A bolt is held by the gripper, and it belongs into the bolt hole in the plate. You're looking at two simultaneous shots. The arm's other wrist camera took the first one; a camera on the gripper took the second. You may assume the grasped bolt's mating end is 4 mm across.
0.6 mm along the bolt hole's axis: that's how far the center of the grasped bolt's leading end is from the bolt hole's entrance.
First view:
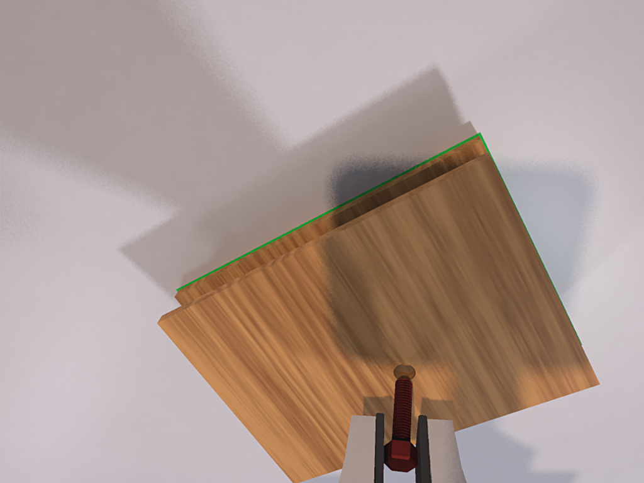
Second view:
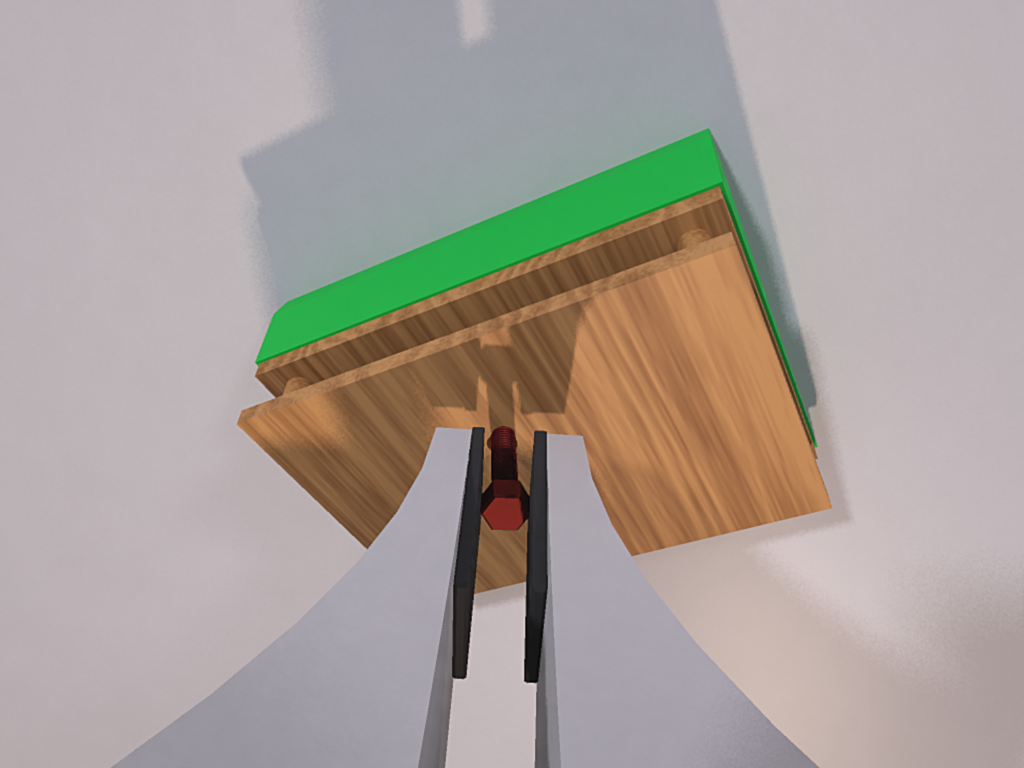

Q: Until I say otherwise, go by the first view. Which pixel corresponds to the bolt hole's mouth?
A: (404, 372)
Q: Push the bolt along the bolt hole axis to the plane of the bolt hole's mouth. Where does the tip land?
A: (403, 381)
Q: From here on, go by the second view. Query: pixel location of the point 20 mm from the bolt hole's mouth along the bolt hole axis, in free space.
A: (495, 549)
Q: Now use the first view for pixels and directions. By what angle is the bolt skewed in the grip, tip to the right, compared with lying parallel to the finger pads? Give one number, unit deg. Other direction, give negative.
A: +3
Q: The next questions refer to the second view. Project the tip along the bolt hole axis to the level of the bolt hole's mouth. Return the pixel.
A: (503, 433)
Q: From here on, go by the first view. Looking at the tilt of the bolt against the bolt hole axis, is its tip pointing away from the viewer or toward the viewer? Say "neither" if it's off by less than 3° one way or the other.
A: Toward
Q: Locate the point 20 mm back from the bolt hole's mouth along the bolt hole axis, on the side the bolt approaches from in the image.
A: (407, 442)
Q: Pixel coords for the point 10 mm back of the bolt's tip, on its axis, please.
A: (401, 423)
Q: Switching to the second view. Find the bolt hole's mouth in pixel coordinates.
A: (502, 443)
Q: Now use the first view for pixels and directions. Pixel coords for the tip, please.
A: (403, 383)
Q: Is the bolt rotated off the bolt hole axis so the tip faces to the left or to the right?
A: Right
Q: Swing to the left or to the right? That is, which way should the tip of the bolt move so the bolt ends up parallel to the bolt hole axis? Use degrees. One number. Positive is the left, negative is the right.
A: +4
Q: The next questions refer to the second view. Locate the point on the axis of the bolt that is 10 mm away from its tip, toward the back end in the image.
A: (504, 474)
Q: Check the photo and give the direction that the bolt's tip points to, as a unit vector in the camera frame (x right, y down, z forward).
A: [-0.03, -0.51, 0.86]
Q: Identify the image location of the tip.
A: (503, 436)
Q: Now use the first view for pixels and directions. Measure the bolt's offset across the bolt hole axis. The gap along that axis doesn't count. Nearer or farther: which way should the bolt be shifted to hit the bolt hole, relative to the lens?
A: Nearer
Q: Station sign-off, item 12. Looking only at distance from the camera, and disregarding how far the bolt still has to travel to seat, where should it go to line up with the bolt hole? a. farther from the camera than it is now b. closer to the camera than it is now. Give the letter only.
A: b
